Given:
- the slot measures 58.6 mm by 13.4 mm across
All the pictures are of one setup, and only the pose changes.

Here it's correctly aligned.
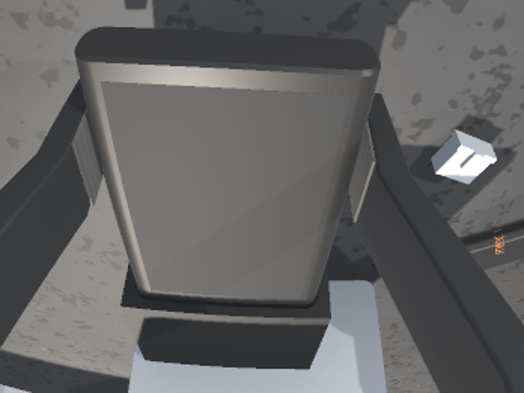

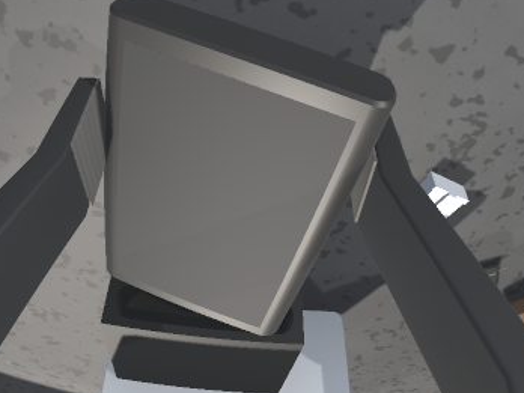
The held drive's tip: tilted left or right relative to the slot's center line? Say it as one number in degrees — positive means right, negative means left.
-4

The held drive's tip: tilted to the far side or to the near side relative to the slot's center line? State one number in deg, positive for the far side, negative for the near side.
0

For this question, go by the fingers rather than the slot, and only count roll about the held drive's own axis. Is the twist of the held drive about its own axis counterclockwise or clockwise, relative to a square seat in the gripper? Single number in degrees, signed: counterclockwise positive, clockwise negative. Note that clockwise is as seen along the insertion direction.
-15
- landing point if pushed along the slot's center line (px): (190,309)

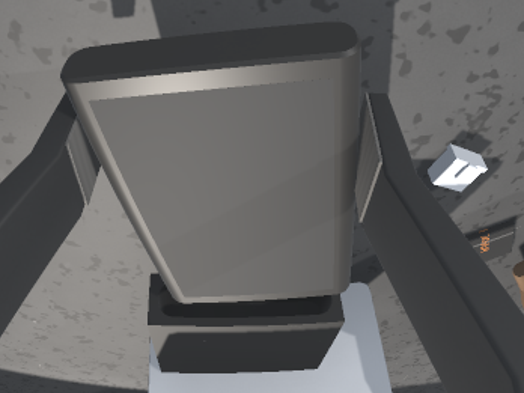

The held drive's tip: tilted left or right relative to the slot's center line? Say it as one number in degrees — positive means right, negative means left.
11

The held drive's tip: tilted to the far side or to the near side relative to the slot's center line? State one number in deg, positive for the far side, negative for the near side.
2

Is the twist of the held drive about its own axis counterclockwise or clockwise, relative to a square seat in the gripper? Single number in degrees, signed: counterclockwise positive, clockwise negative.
2
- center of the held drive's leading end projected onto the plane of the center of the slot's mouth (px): (256,301)

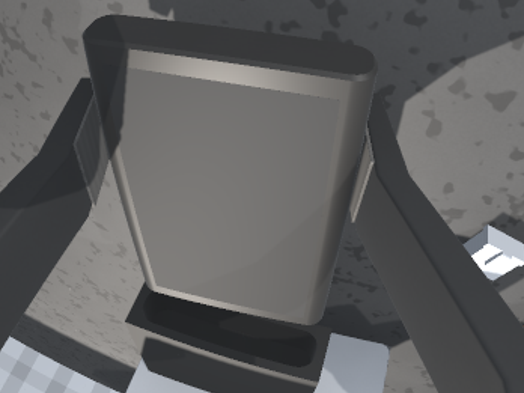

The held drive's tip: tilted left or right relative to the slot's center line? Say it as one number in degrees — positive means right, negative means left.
1

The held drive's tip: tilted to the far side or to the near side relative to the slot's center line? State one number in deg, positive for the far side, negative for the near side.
-2

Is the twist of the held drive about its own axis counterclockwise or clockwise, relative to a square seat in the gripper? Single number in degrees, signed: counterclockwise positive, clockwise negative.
-12
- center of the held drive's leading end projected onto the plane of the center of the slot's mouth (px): (233,311)

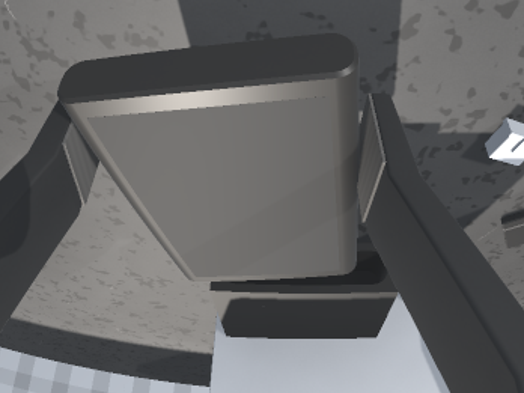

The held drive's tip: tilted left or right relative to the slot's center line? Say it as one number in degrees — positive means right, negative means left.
6

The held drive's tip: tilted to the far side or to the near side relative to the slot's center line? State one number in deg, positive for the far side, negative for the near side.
4

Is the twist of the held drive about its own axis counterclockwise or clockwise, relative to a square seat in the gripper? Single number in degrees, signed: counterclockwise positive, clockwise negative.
1
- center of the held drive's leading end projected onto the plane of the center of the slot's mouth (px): (269,280)
